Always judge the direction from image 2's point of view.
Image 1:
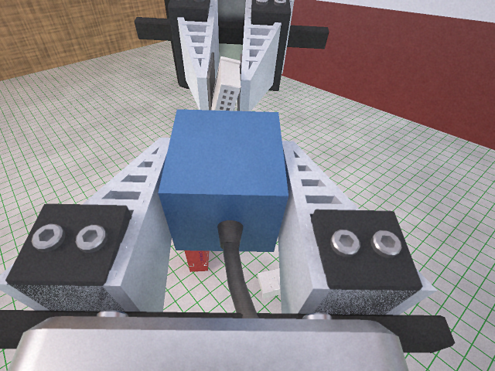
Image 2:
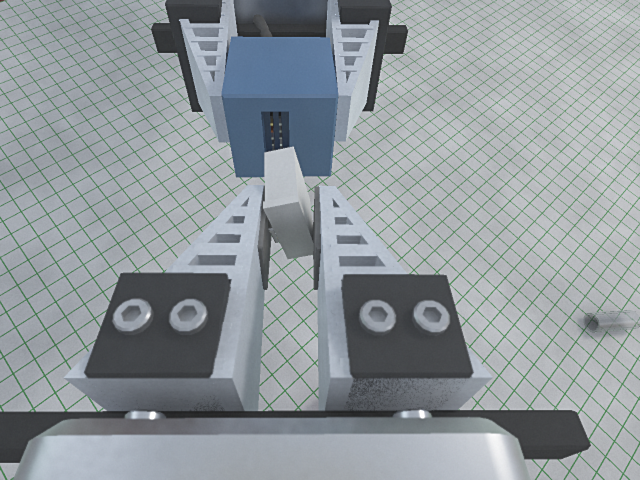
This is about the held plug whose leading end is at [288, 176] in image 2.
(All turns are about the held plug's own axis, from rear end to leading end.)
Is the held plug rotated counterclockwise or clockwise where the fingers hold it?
Counterclockwise
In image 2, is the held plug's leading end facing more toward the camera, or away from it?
Away
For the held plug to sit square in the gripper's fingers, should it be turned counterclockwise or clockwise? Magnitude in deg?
Clockwise, 13°
